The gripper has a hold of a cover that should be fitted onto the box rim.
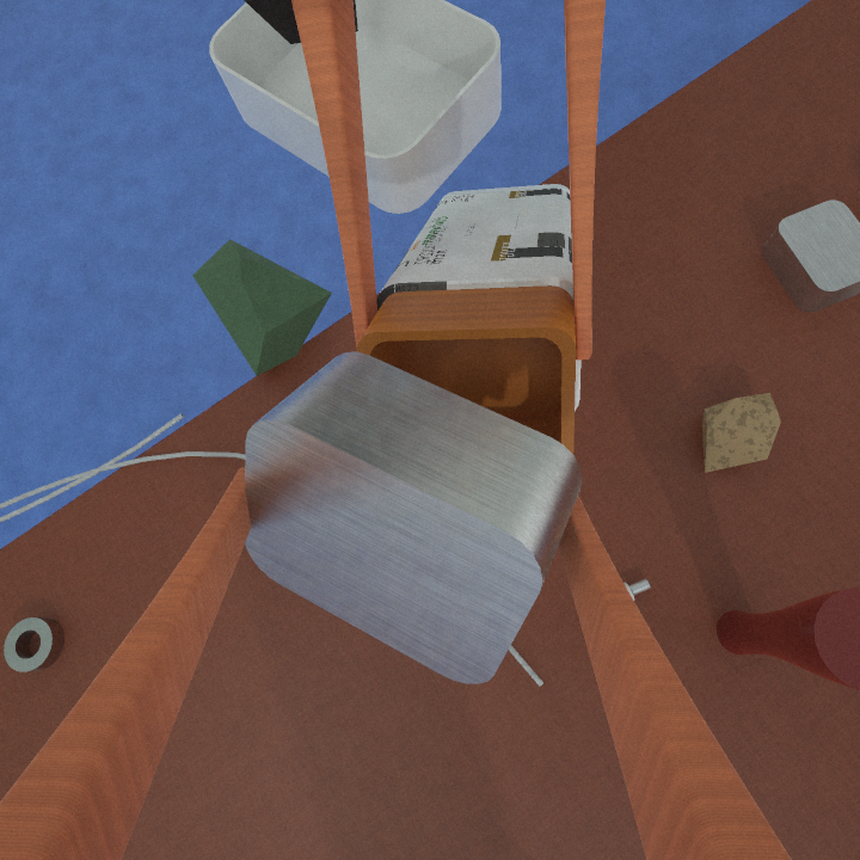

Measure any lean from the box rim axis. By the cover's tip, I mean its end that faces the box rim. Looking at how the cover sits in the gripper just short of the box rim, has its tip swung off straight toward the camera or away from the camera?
Its tip has swung 4° toward the camera.
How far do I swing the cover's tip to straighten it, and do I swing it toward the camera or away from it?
4°, away from the camera
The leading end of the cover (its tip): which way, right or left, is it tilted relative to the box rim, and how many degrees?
Right, 14°
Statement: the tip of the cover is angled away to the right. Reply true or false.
true
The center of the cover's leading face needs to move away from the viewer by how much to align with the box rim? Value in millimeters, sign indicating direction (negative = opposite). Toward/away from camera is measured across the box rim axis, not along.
-6.0
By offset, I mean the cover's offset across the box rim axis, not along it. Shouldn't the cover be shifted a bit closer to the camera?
Yes
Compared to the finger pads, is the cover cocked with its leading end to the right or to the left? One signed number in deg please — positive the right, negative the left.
25
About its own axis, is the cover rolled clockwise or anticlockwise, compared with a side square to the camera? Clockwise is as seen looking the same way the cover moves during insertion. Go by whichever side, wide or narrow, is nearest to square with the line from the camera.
anticlockwise
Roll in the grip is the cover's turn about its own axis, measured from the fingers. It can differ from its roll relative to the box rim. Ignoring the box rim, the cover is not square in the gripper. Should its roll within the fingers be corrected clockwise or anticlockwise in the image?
Anticlockwise
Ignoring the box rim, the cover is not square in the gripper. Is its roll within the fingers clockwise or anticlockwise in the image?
Clockwise
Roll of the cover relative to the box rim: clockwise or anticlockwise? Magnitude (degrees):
clockwise, 19°
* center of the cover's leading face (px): [433, 476]
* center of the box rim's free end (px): [466, 404]
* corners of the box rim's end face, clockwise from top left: [352, 332], [576, 326], [573, 471], [377, 467]
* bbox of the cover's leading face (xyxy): [313, 337, 597, 597]
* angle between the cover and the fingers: 26°
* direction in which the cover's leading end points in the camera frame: [0.42, -0.53, 0.74]
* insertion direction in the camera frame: [0.17, -0.55, 0.82]
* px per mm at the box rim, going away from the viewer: 4.0
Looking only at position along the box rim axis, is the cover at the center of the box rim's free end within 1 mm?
no
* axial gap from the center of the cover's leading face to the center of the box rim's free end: 19.0 mm
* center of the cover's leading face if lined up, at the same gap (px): [454, 456]
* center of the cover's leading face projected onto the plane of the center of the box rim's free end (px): [448, 423]
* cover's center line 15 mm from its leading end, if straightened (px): [419, 528]
